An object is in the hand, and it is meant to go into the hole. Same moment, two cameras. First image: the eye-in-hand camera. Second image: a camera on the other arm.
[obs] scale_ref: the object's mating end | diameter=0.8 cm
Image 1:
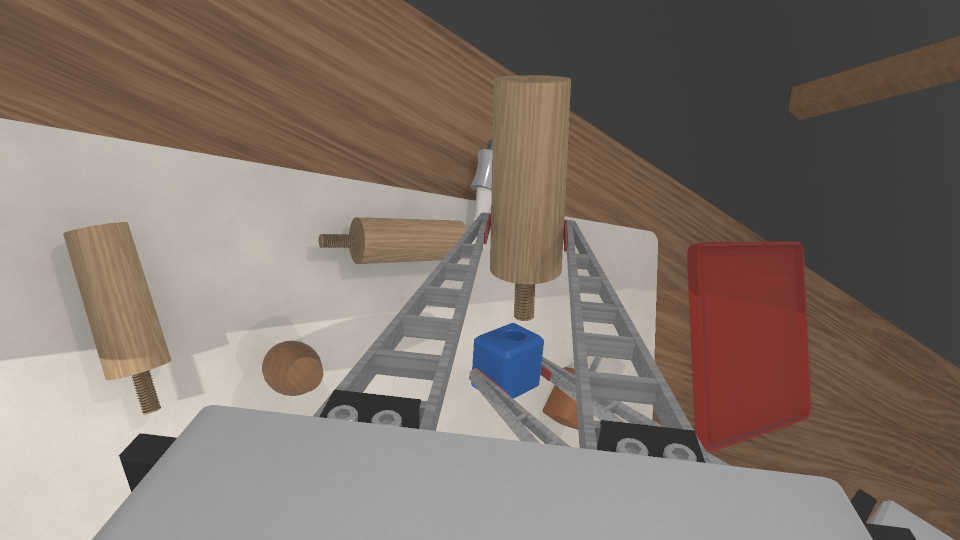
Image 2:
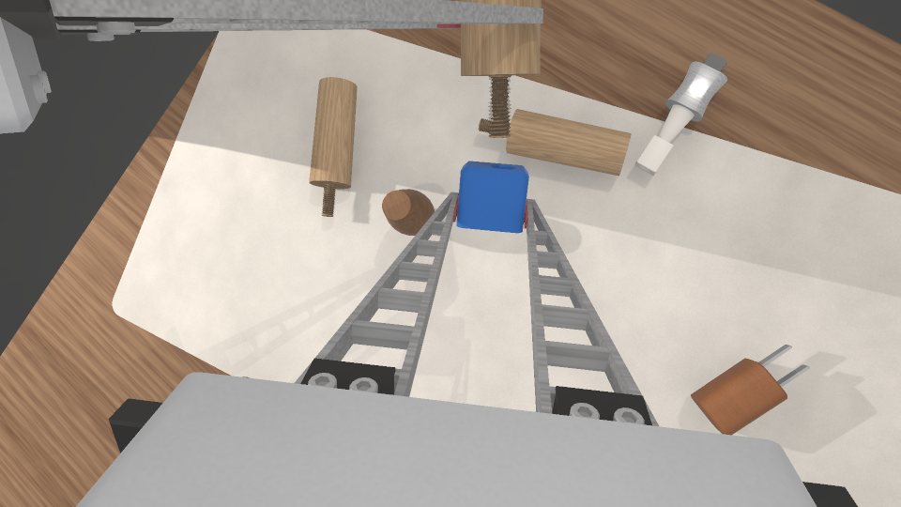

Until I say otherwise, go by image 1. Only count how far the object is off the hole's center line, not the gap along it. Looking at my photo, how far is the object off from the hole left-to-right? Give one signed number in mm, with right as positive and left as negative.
+2.5 mm
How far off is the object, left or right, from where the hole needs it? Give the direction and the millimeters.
2.5 mm right
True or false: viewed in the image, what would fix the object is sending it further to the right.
False
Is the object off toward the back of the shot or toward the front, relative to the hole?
Toward the front
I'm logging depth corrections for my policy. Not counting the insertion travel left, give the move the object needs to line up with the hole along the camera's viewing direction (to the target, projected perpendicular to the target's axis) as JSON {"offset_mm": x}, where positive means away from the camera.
{"offset_mm": 5.4}
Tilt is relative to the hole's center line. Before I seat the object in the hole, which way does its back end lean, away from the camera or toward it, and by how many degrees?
Toward the camera, by 4 degrees.
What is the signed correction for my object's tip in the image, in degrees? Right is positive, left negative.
-3°
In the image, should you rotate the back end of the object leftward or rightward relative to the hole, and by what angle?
Rightward, 3°
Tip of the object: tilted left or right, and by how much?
Right by 3°
